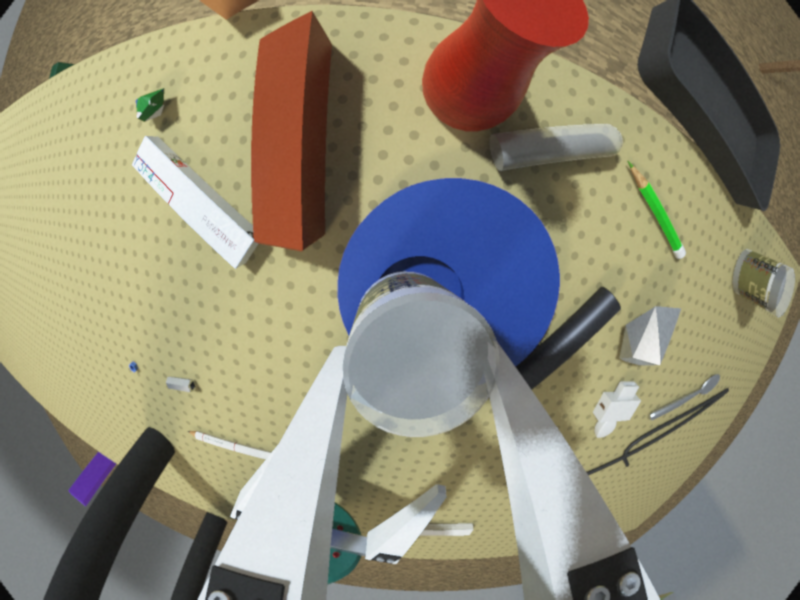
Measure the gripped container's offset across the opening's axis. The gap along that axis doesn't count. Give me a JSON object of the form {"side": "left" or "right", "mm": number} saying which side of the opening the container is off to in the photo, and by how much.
{"side": "left", "mm": 8}
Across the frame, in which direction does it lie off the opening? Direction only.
left
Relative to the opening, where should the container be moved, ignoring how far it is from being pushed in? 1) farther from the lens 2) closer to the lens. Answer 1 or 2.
2
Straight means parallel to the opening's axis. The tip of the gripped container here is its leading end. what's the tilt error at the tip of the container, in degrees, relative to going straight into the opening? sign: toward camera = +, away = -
-11°
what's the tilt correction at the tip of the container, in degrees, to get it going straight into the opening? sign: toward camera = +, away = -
+11°
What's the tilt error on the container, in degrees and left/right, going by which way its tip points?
5° left
